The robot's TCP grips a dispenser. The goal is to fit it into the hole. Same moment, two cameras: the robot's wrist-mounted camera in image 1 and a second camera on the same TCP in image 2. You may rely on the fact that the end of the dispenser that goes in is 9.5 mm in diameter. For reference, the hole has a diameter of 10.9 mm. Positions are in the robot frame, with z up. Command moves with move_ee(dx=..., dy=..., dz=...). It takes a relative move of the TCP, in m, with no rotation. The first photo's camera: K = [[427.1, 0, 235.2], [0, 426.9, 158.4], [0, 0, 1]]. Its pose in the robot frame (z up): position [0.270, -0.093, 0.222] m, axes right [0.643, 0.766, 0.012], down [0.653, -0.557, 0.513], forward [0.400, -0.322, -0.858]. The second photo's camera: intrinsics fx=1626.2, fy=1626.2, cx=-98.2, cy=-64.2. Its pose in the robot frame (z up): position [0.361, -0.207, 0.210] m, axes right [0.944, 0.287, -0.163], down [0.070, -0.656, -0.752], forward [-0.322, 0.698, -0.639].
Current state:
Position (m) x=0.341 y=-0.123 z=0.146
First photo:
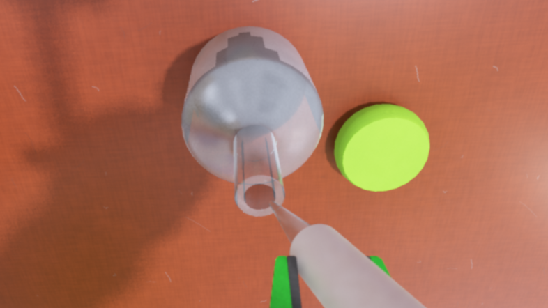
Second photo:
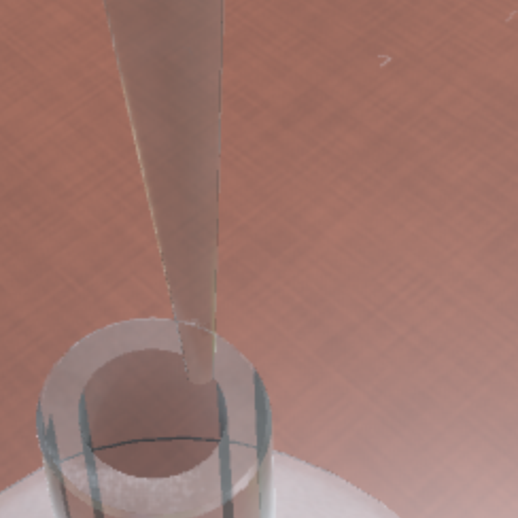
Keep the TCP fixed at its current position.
move_ee(dx=0.000, dy=0.000, dz=0.000)
